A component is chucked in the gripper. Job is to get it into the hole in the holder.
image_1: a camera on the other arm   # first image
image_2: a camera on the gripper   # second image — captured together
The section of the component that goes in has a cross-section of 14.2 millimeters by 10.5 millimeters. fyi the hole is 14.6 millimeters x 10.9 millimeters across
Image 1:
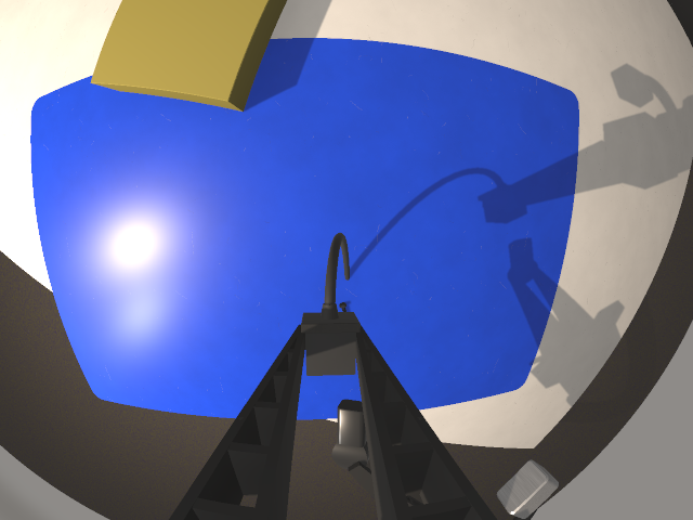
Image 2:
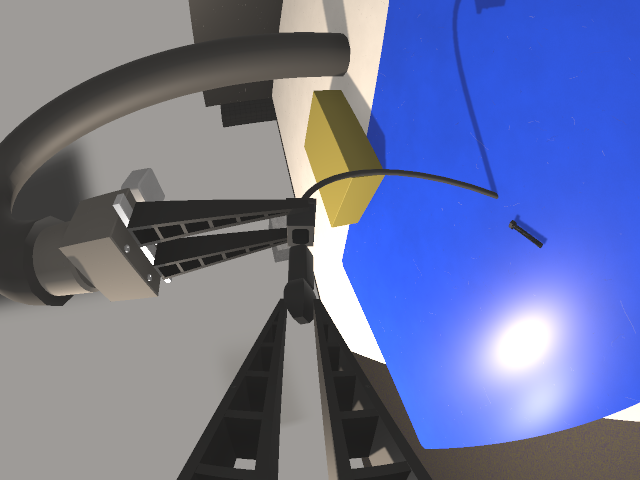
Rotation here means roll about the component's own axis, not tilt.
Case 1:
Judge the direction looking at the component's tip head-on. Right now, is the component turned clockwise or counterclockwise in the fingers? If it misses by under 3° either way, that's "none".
clockwise

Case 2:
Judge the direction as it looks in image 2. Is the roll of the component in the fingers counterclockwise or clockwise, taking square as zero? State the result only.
counterclockwise

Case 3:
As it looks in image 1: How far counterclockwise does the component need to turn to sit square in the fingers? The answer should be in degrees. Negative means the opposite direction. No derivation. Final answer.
23

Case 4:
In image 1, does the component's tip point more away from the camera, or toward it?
toward

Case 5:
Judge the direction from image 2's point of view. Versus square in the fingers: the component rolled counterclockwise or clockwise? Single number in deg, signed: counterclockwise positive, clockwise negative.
23
